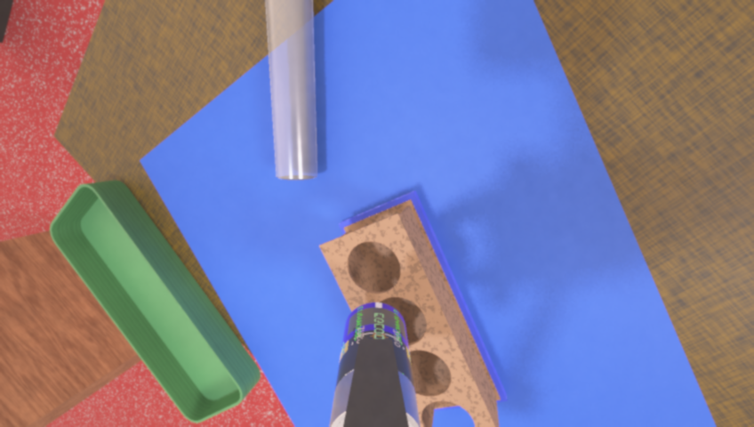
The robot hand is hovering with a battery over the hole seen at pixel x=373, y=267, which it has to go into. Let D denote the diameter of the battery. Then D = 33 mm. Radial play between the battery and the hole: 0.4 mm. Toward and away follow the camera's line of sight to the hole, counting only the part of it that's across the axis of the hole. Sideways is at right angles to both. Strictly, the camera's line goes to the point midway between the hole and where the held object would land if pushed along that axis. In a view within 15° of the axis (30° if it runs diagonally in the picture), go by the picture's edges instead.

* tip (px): (375, 328)
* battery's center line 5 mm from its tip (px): (375, 334)
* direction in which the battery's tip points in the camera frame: [0.00, -0.28, 0.96]
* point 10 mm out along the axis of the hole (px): (368, 275)
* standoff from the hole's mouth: 2.32 cm
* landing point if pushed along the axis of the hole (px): (385, 306)
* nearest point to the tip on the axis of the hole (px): (360, 285)
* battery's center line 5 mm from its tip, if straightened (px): (372, 334)

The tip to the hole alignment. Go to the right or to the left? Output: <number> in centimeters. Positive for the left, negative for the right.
1.83

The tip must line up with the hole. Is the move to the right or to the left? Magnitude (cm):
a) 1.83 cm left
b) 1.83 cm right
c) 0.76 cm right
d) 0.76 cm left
a

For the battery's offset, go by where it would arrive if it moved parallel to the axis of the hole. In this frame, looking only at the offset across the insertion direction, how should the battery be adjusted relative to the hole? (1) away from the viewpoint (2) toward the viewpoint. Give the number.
2

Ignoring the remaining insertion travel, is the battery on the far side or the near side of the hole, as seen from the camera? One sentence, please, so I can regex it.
It is on the far side.

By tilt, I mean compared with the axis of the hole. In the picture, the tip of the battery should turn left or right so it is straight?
right
